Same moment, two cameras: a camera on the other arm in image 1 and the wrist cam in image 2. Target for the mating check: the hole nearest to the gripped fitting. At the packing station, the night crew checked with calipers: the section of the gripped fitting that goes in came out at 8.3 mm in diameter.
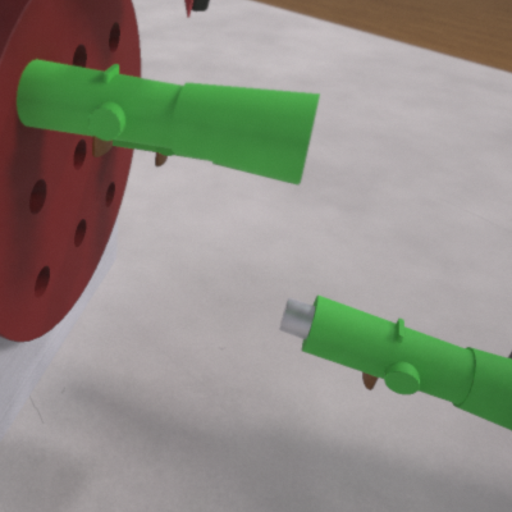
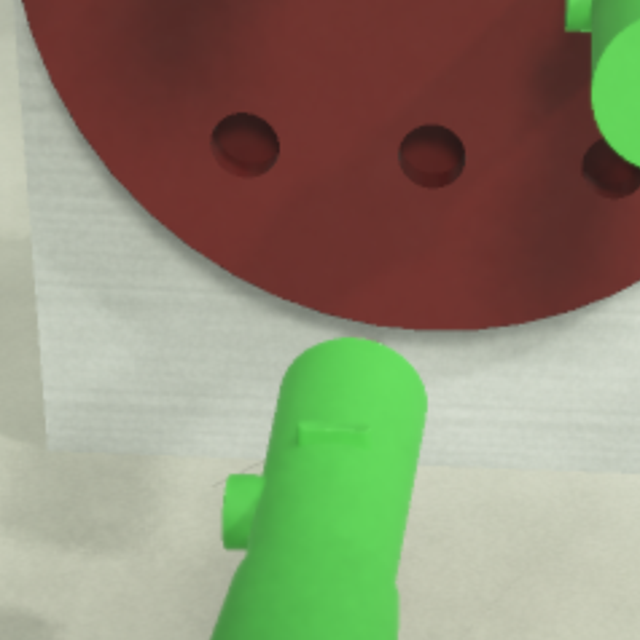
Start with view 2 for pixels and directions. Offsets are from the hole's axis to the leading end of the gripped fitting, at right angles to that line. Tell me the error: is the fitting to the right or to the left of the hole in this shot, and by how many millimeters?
To the left, 5.0 millimeters
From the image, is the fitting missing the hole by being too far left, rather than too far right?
Yes
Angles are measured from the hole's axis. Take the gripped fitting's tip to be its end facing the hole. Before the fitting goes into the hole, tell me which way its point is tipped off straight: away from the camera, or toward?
Toward
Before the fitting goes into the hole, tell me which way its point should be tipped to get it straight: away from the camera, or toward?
Away
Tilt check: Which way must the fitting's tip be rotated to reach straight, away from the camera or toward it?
The tip must be rotated 4° away from the camera.
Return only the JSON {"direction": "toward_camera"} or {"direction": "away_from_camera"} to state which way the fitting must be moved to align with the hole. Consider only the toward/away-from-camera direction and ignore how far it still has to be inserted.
{"direction": "toward_camera"}
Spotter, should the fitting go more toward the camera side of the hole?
Yes
